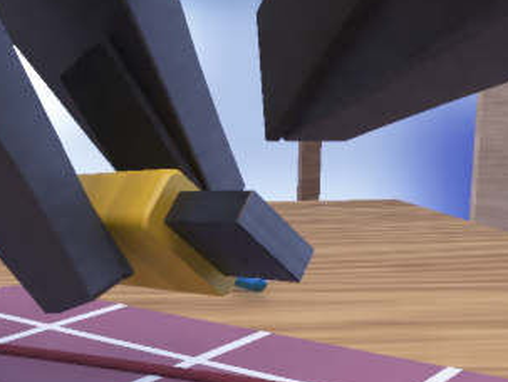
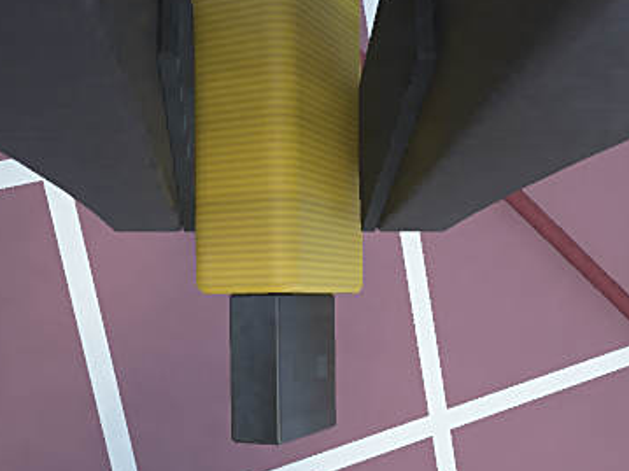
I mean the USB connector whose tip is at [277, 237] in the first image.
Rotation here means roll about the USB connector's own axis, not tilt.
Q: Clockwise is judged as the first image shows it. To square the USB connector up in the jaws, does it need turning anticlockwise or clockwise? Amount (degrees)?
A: Clockwise, 27 deg
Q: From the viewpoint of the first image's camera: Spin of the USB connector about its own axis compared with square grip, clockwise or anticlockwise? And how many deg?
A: Anticlockwise, 27 deg
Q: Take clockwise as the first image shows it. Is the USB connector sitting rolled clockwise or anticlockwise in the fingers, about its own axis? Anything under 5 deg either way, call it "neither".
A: Anticlockwise
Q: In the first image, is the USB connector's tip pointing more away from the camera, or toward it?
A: Toward
